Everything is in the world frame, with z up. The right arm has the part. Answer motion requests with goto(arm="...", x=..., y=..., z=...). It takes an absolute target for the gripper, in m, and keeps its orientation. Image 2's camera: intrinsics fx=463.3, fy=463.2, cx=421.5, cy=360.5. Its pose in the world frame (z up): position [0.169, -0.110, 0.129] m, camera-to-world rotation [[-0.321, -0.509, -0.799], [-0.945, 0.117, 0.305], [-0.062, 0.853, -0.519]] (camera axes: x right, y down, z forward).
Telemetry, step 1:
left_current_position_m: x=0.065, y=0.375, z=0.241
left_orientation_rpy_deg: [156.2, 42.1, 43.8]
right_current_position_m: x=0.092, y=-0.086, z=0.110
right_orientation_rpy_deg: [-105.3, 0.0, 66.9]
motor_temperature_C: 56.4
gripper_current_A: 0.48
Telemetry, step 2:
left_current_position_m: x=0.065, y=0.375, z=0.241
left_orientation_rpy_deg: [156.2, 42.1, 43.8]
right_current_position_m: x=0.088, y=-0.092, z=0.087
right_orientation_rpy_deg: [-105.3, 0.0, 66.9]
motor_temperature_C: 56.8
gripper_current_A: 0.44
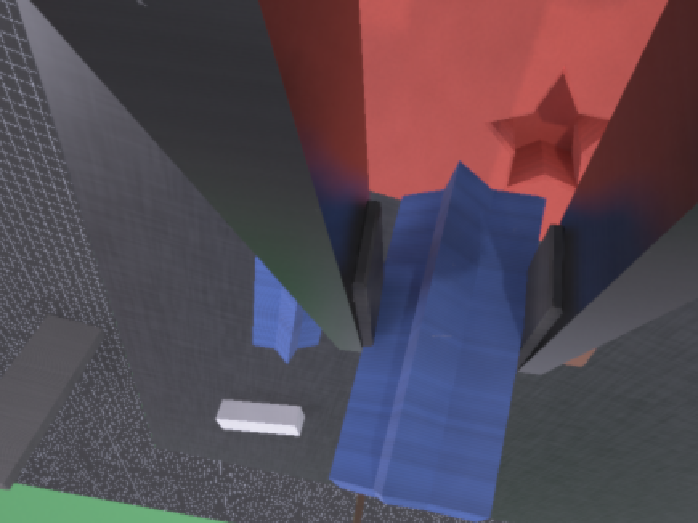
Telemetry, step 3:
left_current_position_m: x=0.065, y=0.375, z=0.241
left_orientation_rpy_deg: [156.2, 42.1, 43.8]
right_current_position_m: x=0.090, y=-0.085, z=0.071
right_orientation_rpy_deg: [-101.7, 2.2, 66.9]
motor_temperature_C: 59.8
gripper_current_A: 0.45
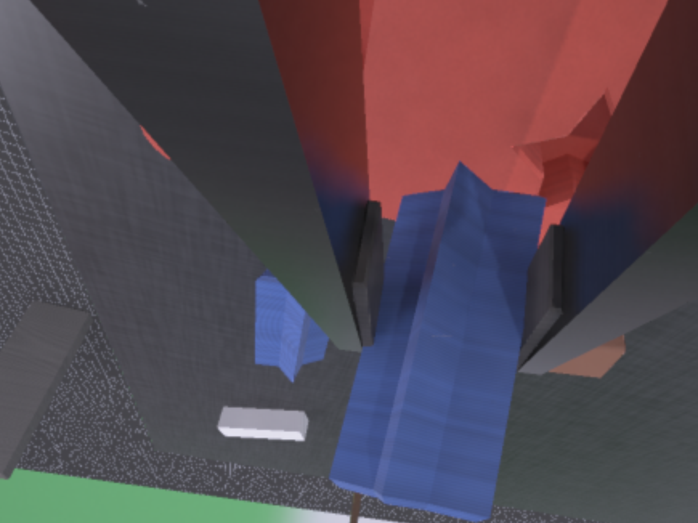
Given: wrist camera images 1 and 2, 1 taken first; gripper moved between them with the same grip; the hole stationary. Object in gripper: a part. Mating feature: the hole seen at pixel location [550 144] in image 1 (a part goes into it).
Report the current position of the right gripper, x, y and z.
x=0.090, y=-0.085, z=0.071

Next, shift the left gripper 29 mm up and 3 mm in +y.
goto(arm="left", x=0.065, y=0.378, z=0.270)

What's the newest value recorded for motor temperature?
59.8 C
